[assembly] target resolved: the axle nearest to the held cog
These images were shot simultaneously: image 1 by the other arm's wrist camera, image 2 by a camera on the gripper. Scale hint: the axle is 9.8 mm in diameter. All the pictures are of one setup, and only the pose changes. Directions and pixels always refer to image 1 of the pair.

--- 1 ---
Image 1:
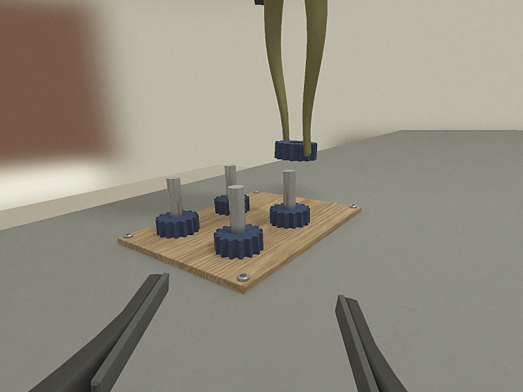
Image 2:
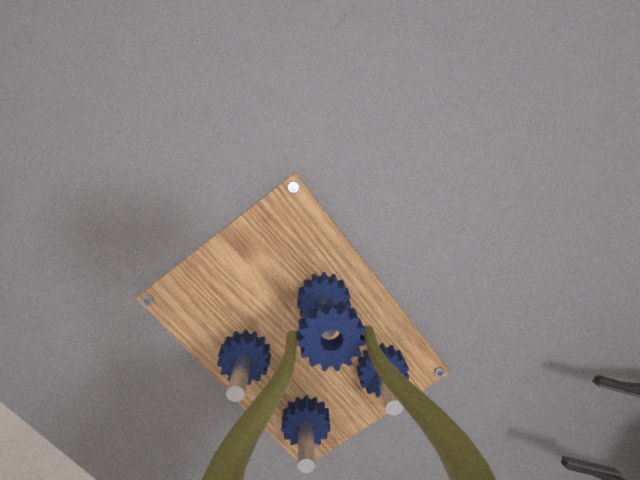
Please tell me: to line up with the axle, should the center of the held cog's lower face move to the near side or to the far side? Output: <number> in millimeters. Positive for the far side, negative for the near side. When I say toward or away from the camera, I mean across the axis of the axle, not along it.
-1
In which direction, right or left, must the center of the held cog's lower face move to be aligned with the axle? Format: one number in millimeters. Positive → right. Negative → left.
-5
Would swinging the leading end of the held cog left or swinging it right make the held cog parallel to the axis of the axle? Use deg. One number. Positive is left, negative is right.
-4
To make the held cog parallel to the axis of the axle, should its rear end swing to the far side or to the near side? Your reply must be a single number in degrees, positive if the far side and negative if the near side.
0
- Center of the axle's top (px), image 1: (289, 170)
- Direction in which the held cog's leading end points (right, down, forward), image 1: [-0.03, 0.96, 0.27]
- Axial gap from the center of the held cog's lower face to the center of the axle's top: 9 mm

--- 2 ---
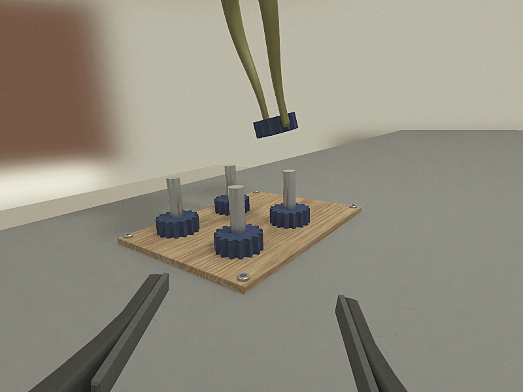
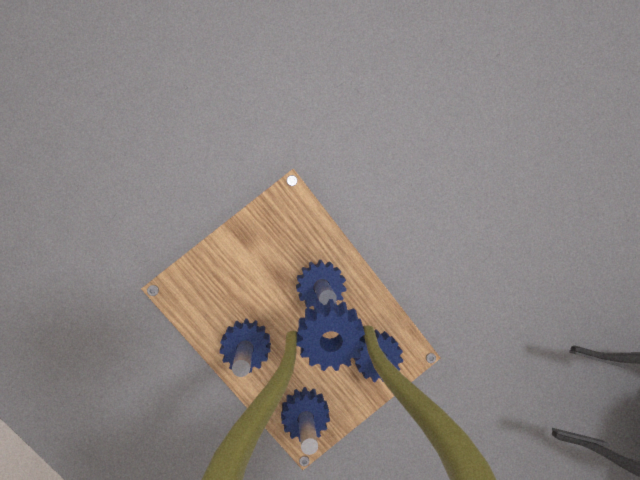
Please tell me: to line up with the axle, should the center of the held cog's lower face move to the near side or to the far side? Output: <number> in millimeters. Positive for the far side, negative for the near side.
0
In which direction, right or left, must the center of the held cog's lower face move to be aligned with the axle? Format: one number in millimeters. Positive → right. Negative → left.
8
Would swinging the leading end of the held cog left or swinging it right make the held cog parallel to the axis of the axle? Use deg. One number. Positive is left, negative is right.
13
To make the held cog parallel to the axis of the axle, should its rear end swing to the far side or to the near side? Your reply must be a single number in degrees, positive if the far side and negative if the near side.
-1
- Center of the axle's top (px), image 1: (289, 170)
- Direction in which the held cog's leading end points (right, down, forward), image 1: [0.25, 0.94, 0.22]
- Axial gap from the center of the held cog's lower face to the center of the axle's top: 28 mm
